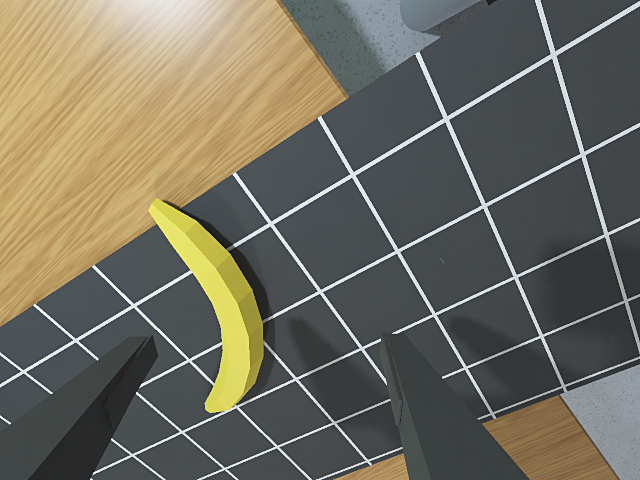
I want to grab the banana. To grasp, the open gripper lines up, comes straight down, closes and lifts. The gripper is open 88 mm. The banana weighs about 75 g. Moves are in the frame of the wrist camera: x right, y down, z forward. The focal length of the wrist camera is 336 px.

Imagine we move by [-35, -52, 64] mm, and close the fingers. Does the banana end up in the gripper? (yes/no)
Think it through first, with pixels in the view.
Open fingertips: [149, 220] and [300, 218]
Their height above the table: 16 mm
Way in: clear.
The fingers overlap it by 3 mm from their tips.
They meet a corner or a slope.
That's too steep for friction to hold.
Answer: no

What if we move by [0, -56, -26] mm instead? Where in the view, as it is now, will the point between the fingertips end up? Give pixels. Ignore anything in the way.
[254, 189]

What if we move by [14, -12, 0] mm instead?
[303, 313]

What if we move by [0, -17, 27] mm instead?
[276, 291]

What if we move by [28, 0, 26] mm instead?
[337, 326]

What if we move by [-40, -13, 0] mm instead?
[165, 309]

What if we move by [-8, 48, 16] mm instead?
[256, 442]

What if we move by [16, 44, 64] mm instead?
[313, 385]
